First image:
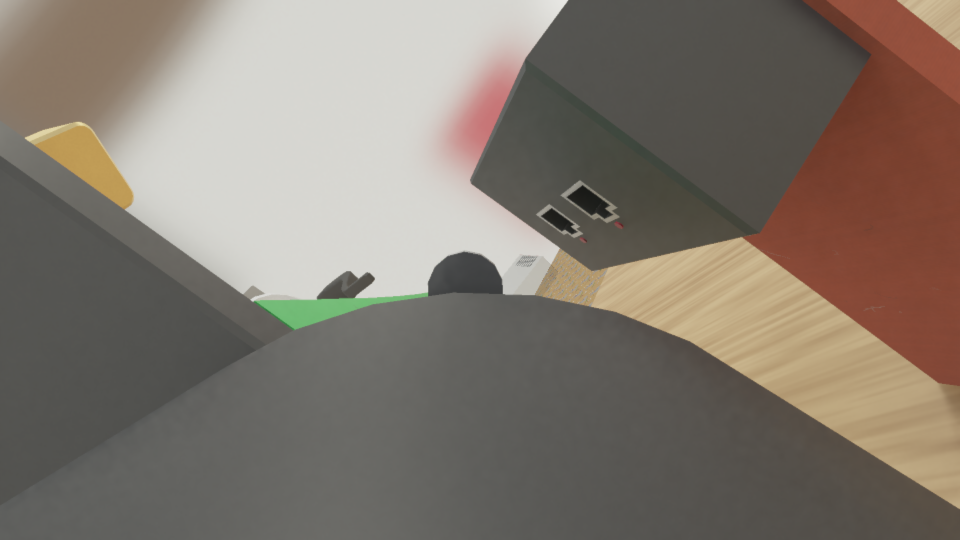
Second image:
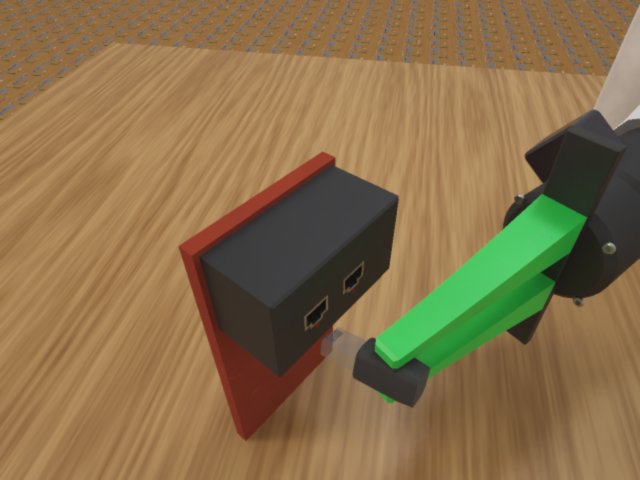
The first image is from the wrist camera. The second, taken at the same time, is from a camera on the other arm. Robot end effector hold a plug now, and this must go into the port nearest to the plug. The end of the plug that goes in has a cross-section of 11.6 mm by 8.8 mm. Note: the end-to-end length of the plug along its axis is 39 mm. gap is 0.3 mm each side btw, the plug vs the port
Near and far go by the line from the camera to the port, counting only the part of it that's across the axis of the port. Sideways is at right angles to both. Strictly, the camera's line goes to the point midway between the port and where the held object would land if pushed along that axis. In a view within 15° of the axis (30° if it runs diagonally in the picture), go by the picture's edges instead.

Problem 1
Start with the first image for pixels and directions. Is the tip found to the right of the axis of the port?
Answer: Yes
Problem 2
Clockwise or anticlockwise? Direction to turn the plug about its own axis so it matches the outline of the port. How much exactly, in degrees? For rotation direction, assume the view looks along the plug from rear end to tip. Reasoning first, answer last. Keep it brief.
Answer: Across its tip, its midline runs from [528, 251] to [549, 273]
Matched to the port, that would run from [526, 252] to [551, 273]
So it's rolled about 19° clockwise
So: Anticlockwise, 19°
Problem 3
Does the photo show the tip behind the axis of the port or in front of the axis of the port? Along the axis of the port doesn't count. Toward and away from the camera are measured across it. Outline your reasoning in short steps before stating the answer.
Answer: The first image: tip at [539, 263], port at [557, 220]
The second image: tip at [329, 340], port at [316, 313]
Let g be the gap along the axis, d the offset away from the first image's camera, and s the offset to the right in the first image
s ≈ 2.5 mm
In the first image it looks 11.9 mm out along the axis: 0.96 g + 0.28 d = 11.9
In the second image it looks 5.9 mm across the axis (down is positive): 0.93 d + 0.38 s = 5.9
Solving: g = 10.8 mm, d = 5.3 mm
So: Behind
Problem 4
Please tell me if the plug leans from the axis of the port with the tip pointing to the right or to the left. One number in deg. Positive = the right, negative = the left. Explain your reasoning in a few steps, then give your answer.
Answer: Tip at [539, 263]
10 mm back along its center line: [516, 291]
If it were straight, that would be at [517, 293]
The difference has a component of 2.2 px to the left
At about 3.85 px/mm, that's 2.2 / 3.85 = 0.6 mm
Its rear end leans asin(0.6 / 10) = 3° that way, so its tip points to the right
So: 3
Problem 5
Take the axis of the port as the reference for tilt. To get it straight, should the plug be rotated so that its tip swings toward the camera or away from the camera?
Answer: Toward the camera
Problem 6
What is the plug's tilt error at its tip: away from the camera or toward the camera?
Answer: The tip is off by 7° away from the camera.
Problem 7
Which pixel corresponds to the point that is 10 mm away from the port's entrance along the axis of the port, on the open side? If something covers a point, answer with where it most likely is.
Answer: [535, 251]
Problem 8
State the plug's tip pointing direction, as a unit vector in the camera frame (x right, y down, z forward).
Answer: [0.61, -0.75, 0.24]
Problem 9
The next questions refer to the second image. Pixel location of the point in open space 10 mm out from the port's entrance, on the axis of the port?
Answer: [335, 326]
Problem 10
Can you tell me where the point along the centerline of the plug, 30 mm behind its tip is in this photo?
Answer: [398, 375]
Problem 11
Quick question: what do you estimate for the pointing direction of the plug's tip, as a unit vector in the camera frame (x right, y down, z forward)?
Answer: [-0.83, -0.33, 0.46]
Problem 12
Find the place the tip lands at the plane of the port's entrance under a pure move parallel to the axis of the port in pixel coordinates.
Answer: [308, 325]
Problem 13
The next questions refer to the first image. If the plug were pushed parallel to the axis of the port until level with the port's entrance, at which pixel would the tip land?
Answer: [561, 230]
